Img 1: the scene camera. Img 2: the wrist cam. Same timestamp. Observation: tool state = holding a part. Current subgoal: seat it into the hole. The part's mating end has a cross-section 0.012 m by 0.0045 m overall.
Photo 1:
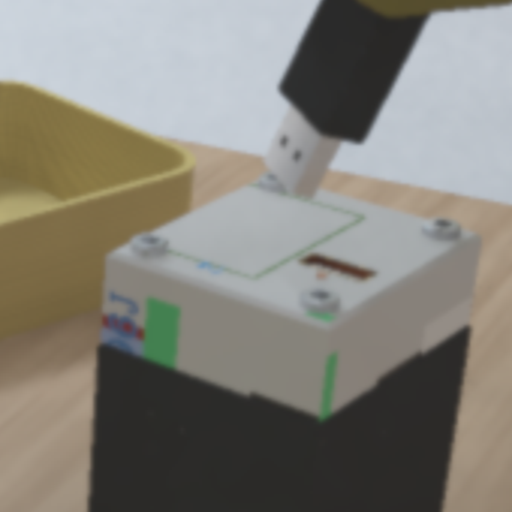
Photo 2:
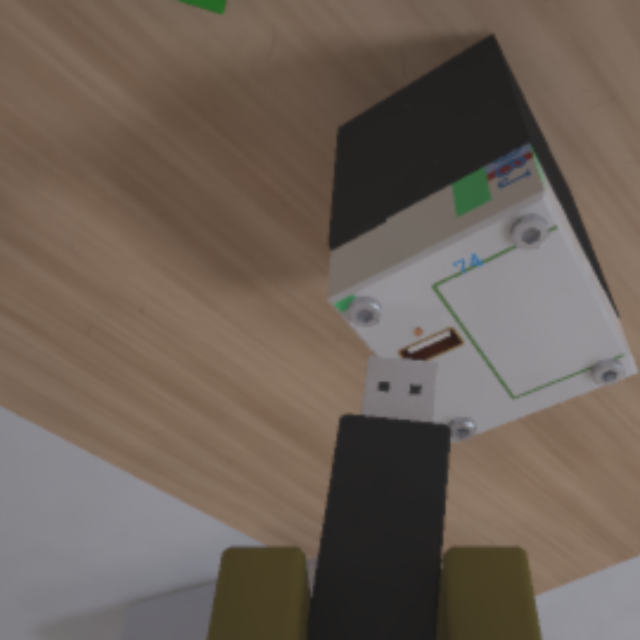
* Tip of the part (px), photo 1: (286, 180)
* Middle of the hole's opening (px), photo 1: (337, 267)
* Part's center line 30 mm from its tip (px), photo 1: (368, 18)
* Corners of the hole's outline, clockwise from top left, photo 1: (298, 262), (313, 253), (376, 272), (361, 281)
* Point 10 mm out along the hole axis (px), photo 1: (343, 215)
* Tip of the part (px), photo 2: (402, 364)
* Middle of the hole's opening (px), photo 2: (430, 347)
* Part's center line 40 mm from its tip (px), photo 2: (375, 604)
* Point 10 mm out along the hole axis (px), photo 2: (433, 381)
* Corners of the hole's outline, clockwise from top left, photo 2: (398, 351), (451, 327), (463, 343), (410, 366)
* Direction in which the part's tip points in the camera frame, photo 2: [0.12, -0.88, 0.46]
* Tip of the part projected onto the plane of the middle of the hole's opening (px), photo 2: (399, 289)
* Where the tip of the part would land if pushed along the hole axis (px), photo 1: (275, 292)

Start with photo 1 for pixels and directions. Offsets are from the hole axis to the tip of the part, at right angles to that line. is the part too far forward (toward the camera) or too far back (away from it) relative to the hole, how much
too far forward, 13.4 mm

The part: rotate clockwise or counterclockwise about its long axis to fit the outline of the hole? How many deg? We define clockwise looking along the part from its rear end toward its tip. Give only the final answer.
Counterclockwise, 32 degrees

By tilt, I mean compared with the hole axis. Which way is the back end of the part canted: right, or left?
It's canted right.

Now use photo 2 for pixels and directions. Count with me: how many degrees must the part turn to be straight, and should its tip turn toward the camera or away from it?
18 degrees, away from the camera.

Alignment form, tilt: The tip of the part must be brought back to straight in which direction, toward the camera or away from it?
The tip must be brought back 18° away from the camera.

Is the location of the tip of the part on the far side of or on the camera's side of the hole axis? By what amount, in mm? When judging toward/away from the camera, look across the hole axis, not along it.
Camera's side, 15.8 mm
